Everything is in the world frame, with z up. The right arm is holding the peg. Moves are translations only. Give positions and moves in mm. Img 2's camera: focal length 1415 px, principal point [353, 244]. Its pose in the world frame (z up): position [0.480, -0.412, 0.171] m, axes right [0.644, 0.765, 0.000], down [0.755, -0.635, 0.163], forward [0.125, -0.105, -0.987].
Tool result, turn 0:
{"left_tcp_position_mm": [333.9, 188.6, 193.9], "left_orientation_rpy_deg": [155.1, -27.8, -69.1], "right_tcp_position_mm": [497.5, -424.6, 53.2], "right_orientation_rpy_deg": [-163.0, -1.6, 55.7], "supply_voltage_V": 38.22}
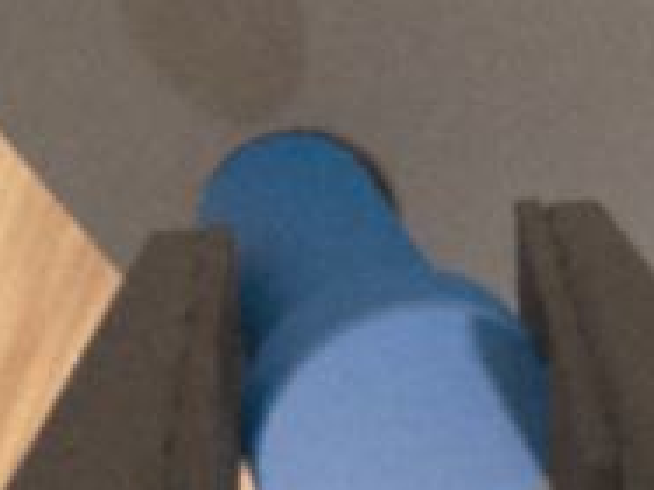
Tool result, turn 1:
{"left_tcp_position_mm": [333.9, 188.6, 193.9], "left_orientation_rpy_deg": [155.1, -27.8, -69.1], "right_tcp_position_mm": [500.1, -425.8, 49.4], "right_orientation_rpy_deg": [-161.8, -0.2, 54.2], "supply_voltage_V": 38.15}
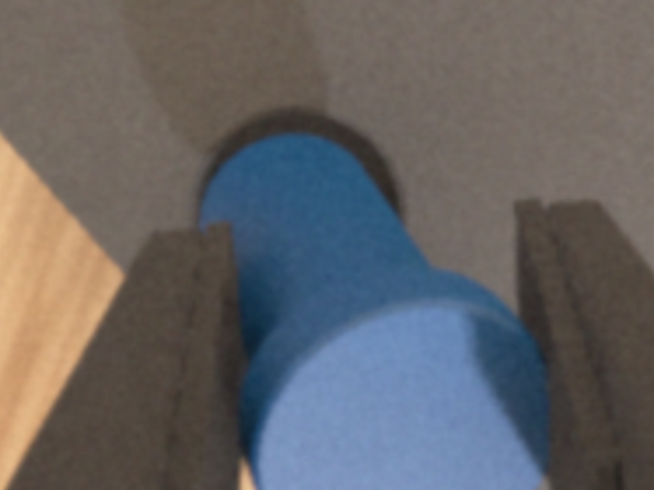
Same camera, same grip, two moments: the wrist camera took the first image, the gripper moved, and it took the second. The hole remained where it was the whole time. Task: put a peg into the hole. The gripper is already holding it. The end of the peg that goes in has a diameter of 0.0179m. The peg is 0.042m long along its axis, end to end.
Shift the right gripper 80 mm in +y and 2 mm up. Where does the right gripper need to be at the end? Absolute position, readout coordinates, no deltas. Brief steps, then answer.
Now at [500.1, -425.8, 49.4]
Move by [0.0, 80.0, 2.0]
x: 500.1 + 0.0 = 500.1
y: -425.8 + 80.0 = -345.8
z: 49.4 + 2.0 = 51.4
Final answer: [500.1, -345.8, 51.4]
